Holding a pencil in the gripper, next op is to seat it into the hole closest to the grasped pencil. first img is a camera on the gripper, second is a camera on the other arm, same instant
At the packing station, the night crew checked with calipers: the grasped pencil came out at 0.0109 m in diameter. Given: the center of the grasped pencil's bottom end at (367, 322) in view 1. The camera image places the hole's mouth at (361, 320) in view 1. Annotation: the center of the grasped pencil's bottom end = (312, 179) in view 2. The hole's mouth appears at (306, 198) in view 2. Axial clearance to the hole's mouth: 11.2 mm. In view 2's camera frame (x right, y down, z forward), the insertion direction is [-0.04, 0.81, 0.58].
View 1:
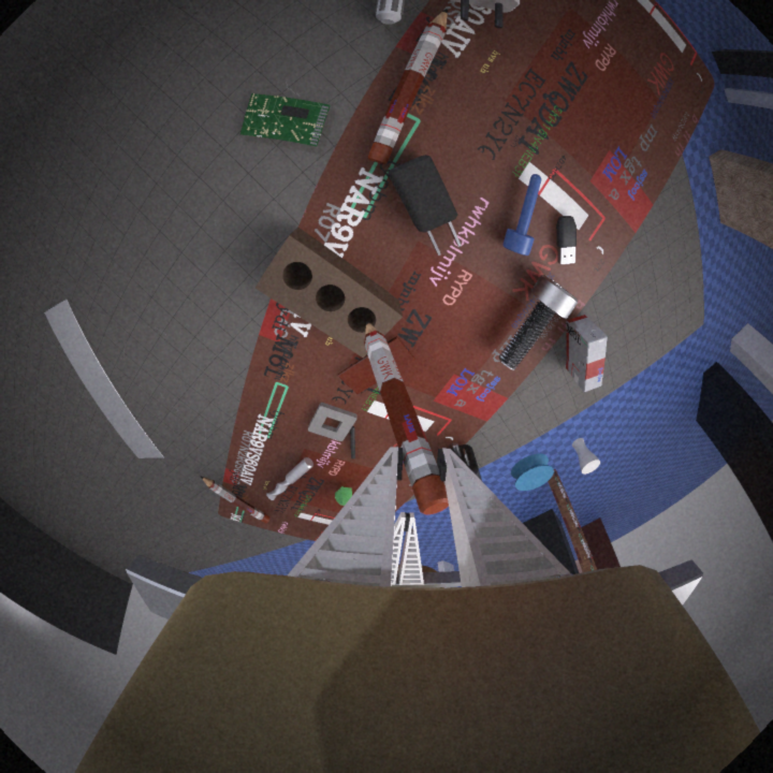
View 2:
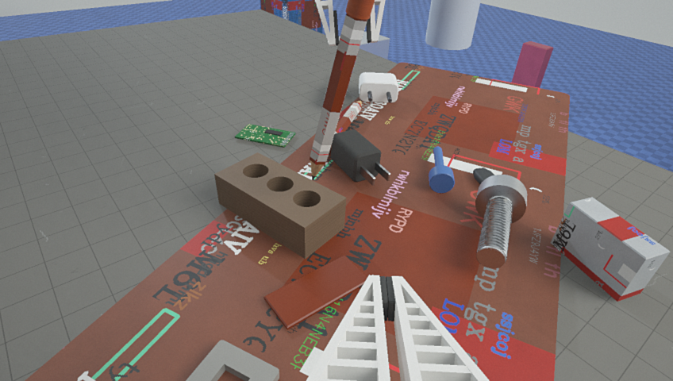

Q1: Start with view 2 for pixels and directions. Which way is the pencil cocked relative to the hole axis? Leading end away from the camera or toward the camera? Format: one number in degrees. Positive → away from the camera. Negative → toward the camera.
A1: 7
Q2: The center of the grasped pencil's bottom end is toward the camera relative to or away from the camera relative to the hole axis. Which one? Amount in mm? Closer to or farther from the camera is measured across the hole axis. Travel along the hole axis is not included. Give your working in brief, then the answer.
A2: View 2: leading end at (312, 179), hole at (306, 198)
View 1: leading end at (367, 322), hole at (361, 320)
Let g be the gap along the axis, d the offset away from view 2's camera, and s the offset to the right in view 2
s ≈ 3.5 mm
In view 2 it looks 11.4 mm out along the axis: 0.8 g + 0.6 d - 0.01 s = 11.4
In view 1 it looks 1.1 mm out along the axis: 0.45 g - 0.89 d - 0.08 s = 1.1
Solving: g = 11.2 mm, d = 4.1 mm
So: away, 4.1 mm
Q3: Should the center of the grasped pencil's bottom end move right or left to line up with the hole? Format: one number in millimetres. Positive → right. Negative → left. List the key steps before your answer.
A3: Leading end at (312, 179), hole at (306, 198)
Gap along the axis ≈ 11.2 mm
Pushed straight in, it lands at (312, 194)
Its miss has a component of 5.9 px right
Scale that way ≈ 1.67 px/mm
Offset = 5.9 / 1.67 = 3.5 mm
So: -3.5
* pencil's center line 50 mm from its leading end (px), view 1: (391, 386)
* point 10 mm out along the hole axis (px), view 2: (306, 184)
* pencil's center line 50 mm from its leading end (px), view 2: (332, 107)
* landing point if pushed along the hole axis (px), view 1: (367, 313)
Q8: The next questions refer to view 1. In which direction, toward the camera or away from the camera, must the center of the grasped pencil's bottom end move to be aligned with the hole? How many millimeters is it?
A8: away, 4.4 mm
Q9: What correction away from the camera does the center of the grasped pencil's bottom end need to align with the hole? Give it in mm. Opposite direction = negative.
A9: 4.4
